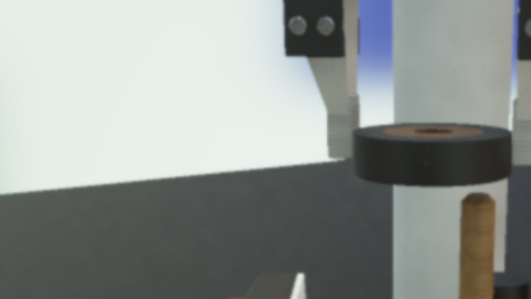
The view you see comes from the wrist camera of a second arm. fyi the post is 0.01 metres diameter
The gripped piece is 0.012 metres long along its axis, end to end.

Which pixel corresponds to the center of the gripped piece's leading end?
(432, 173)

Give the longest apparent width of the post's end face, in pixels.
21 px

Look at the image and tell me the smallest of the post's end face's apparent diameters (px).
4 px

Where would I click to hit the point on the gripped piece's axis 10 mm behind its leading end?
(433, 139)

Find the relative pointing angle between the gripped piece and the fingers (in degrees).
0 deg

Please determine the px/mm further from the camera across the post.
0.7

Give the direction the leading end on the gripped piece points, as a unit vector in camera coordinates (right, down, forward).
[-0.01, 0.97, 0.25]

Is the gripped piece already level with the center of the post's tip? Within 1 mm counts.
no

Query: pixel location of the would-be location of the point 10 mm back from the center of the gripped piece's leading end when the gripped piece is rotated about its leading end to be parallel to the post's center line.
(433, 139)

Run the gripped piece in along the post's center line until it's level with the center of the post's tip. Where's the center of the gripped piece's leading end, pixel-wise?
(432, 189)

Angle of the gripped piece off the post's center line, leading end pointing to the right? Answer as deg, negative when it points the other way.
0

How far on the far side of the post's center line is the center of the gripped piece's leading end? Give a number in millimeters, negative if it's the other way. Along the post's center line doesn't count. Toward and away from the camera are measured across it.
6.4

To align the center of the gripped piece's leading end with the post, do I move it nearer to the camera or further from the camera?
nearer

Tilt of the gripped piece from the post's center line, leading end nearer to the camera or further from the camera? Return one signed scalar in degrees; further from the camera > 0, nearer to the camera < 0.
-1

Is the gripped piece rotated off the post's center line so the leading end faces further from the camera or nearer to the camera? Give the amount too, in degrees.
nearer, 1 deg

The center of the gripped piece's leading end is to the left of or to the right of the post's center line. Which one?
left

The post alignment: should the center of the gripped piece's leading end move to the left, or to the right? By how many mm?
right, 13.1 mm
